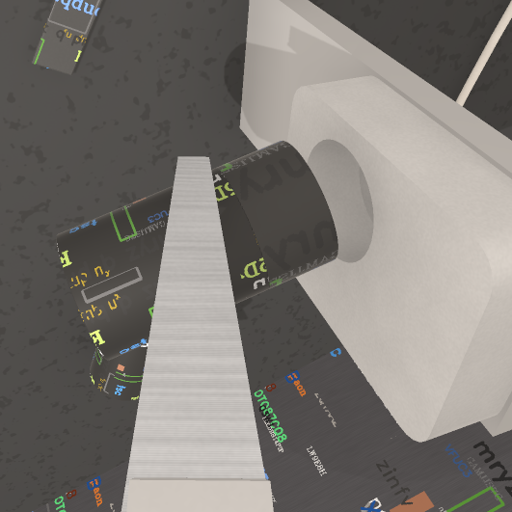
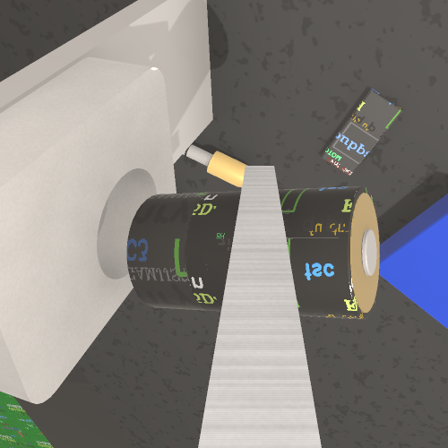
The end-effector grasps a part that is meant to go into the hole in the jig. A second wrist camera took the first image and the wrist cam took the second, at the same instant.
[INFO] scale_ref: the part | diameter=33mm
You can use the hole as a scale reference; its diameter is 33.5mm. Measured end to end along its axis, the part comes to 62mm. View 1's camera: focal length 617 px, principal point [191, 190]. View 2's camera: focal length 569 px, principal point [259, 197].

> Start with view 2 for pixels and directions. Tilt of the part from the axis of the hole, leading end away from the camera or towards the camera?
Away
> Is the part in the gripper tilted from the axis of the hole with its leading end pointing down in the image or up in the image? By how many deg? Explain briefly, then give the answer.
Leading end at [160, 250]
50 mm back along its center line: [324, 251]
If it were straight, that would be at [326, 293]
The difference has a component of 39.4 px up in the image
At about 3.82 px/mm, that's 39.4 / 3.82 = 10.3 mm
Its back end leans asin(10.3 / 50) = 12° that way, so its leading end points down in the image
Answer: 12° down
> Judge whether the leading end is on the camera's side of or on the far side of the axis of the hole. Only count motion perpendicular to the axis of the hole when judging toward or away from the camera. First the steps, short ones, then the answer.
View 2: leading end at [160, 250], hole at [129, 223]
View 1: leading end at [306, 200], hole at [336, 201]
Let g be the gap along the axis, d the offset away from view 2's camera, and s the offset downward in view 2
s ≈ 5.3 mm
In view 2 it looks 10.6 mm out along the axis: 0.89 g + 0.47 d - 0.01 s = 10.6
In view 1 it looks -1.9 mm across the axis (down is positive): -1.0 d - 0.04 s = -1.9
Solving: g = 11.1 mm, d = 1.7 mm
Answer: Far side
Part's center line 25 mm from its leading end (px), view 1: [216, 238]
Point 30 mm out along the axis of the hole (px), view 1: [233, 224]
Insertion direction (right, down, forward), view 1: [0.94, -0.19, 0.29]
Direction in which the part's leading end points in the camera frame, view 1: [0.92, -0.39, 0.10]
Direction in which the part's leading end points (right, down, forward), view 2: [-0.91, 0.03, 0.41]
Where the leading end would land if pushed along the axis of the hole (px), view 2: [127, 241]
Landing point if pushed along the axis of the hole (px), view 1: [344, 191]
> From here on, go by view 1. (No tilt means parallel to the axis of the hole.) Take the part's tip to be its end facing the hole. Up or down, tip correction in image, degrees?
Down 11°
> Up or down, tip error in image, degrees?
Up 11°
